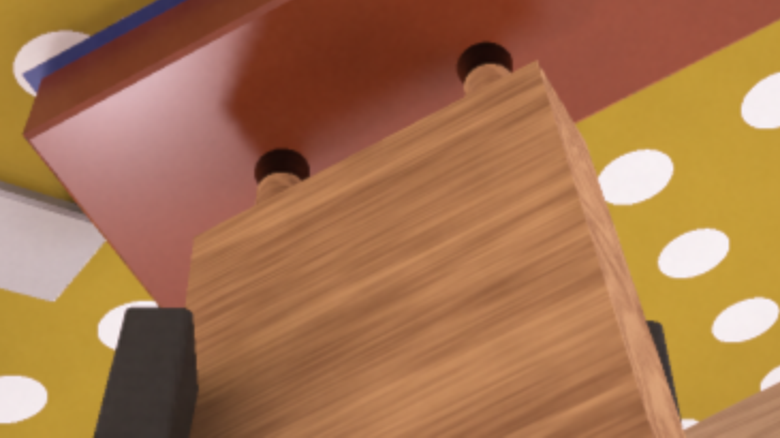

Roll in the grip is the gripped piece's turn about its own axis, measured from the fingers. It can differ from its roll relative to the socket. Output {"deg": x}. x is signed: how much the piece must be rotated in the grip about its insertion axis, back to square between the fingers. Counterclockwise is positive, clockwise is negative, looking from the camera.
{"deg": -30.5}

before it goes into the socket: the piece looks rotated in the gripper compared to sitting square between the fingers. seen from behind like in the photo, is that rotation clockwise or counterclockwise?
counterclockwise
